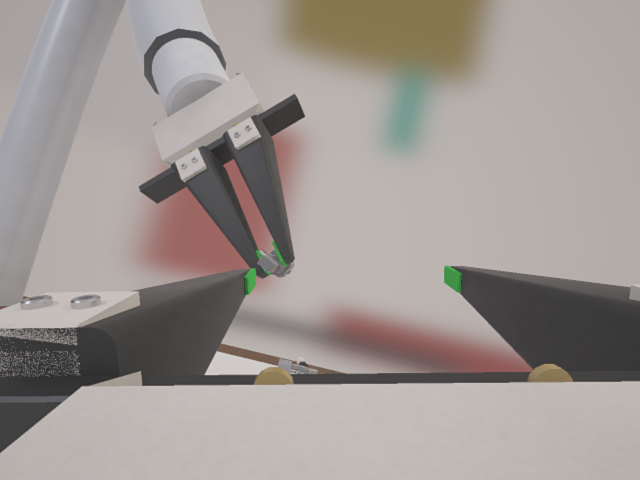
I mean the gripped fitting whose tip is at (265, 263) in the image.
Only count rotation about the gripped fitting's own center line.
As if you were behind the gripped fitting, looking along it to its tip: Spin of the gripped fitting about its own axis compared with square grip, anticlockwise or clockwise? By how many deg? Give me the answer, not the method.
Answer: 20 degrees clockwise
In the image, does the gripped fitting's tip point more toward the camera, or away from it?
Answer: Toward
